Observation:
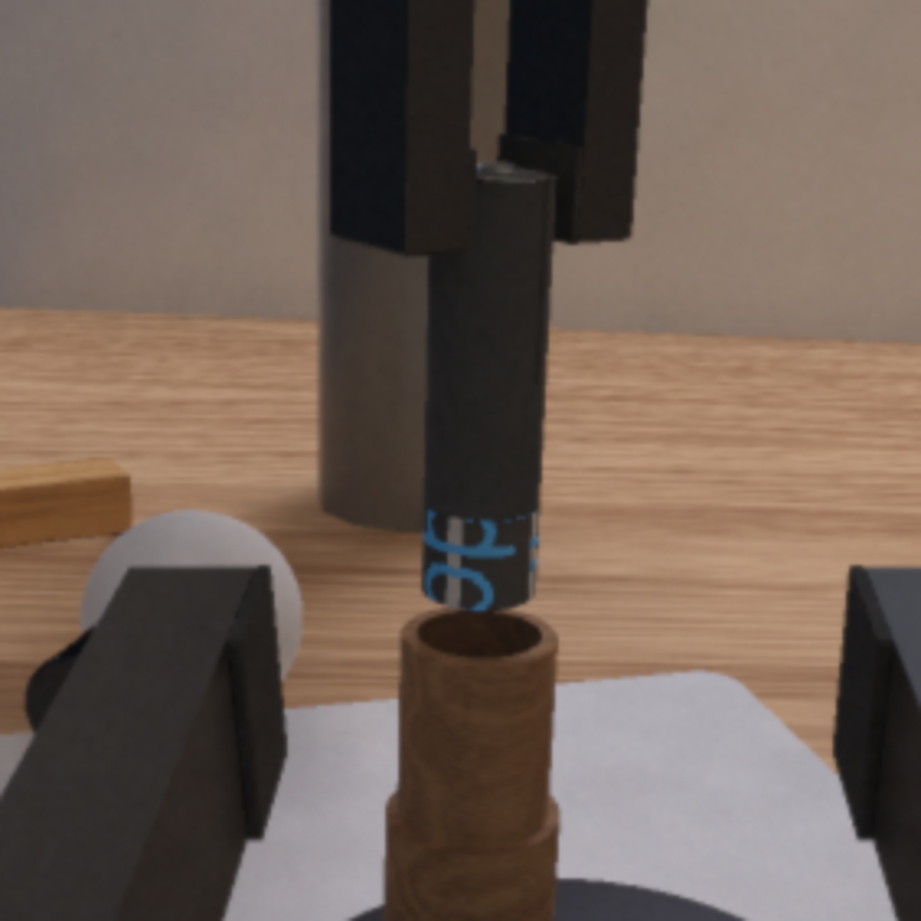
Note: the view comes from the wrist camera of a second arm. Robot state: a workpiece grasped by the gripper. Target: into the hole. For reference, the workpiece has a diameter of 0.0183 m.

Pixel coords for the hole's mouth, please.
(479, 633)
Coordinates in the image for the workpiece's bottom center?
(478, 591)
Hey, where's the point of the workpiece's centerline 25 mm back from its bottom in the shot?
(484, 440)
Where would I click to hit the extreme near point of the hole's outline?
(478, 658)
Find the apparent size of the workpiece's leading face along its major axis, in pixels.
114
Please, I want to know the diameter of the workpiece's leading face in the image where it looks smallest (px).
40
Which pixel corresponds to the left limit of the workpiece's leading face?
(421, 589)
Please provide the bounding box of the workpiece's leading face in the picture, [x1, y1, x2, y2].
[421, 571, 535, 612]
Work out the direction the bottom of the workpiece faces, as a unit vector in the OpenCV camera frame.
[-0.05, 0.93, 0.37]
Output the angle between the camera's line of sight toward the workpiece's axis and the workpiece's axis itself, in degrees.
69
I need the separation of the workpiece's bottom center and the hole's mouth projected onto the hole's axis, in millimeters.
7
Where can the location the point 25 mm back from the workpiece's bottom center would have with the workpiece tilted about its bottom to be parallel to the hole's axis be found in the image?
(484, 440)
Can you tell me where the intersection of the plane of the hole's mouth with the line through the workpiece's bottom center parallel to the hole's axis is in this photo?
(477, 631)
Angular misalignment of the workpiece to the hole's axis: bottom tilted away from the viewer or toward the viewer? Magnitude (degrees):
0 degrees
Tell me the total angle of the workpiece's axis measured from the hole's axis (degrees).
0
